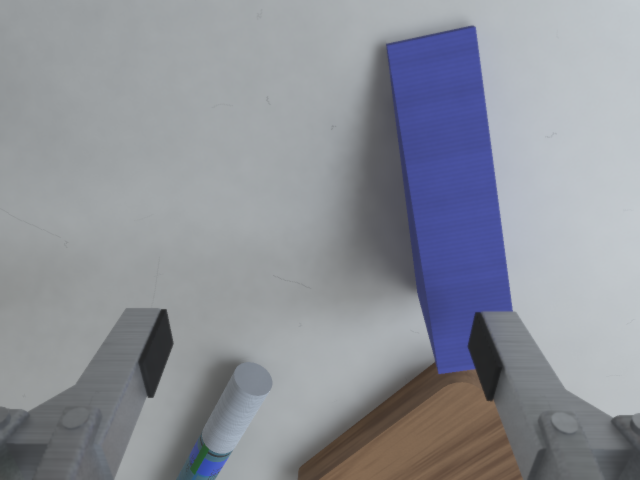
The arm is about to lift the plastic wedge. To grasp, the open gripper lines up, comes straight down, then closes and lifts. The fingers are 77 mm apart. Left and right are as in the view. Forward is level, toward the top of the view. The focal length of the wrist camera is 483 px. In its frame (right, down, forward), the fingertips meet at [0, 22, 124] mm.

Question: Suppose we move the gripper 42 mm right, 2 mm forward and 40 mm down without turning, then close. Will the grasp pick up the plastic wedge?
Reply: Yes.
